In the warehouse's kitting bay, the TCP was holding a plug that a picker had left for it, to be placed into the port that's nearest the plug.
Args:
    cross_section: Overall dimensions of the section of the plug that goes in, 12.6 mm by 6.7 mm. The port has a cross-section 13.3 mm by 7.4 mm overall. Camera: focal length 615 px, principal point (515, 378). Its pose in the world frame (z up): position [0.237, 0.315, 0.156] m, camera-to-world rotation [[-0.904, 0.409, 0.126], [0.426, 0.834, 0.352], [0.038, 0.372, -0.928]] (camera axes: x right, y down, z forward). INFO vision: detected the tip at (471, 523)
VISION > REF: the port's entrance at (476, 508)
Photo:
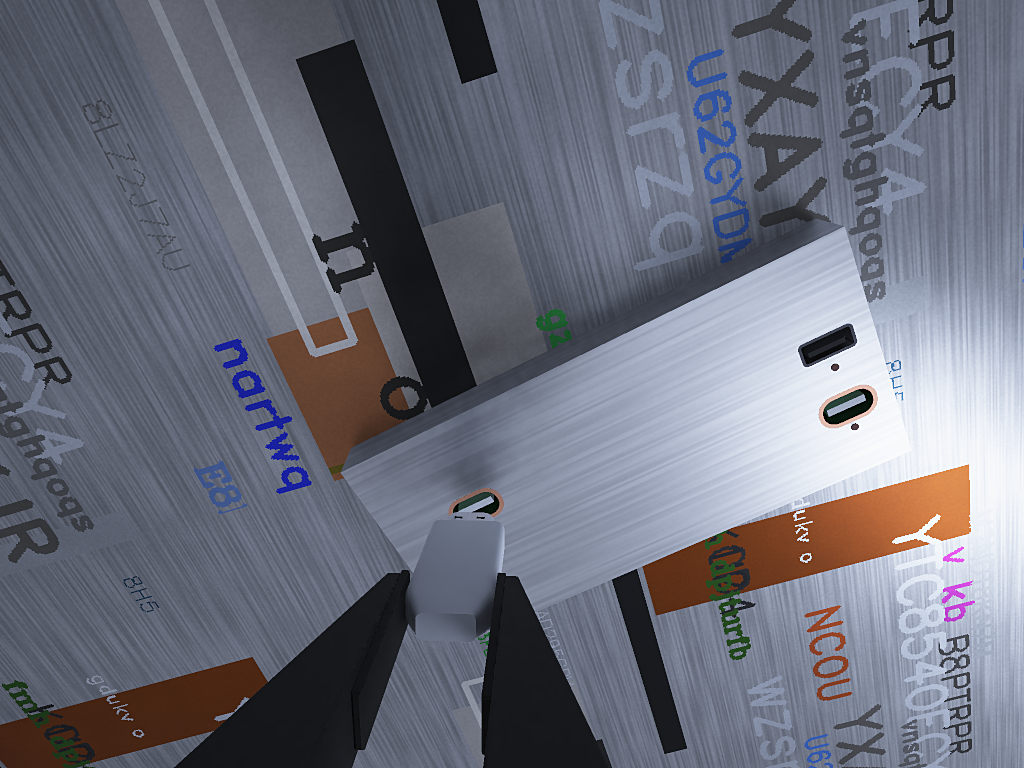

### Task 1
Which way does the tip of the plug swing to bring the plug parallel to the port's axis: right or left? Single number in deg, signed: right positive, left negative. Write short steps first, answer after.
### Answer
Tip at (471, 523)
30 mm back along its center line: (455, 589)
If it were straight, that would be at (467, 608)
The difference has a component of 12.9 px left
At about 4.8 px/mm, that's 12.9 / 4.8 = 2.7 mm
Its tail end leans asin(2.7 / 30) = 5° that way, so its tip points right
=> -5
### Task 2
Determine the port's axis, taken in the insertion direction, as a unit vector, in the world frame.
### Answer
[0.00, 0.00, -1.00]
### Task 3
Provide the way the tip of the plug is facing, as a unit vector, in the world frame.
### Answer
[-0.01, 0.17, -0.99]
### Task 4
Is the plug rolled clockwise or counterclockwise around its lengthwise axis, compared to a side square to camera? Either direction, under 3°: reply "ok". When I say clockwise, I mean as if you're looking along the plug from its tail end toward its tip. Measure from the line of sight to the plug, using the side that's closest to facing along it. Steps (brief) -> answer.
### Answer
Across its tip, its midline runs from (446, 523) to (495, 524)
Square to the camera, that would run from (447, 518) to (494, 529)
So it's rolled about 13° counterclockwise
=> counterclockwise
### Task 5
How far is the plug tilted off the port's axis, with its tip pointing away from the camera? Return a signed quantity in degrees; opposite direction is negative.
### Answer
8
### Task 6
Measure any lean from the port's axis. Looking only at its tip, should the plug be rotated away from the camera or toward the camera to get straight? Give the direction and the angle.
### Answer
Toward the camera, 8°
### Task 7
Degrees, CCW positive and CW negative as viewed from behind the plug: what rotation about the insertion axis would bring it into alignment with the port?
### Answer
27°
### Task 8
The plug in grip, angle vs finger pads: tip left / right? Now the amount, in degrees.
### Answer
0°
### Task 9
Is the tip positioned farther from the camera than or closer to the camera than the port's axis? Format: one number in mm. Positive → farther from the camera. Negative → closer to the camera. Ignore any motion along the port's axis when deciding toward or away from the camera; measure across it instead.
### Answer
-1.9
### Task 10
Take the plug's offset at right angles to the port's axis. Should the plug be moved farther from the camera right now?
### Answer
Yes
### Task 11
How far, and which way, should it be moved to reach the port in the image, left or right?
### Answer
1.1 mm right
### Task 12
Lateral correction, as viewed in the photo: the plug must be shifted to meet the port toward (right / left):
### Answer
Right
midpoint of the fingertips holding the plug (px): (454, 593)
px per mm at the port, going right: 3.7
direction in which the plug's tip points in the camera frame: [0.04, -0.23, 0.97]
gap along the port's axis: 10.0 mm
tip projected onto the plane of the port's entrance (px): (472, 502)
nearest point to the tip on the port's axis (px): (475, 530)
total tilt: 10°
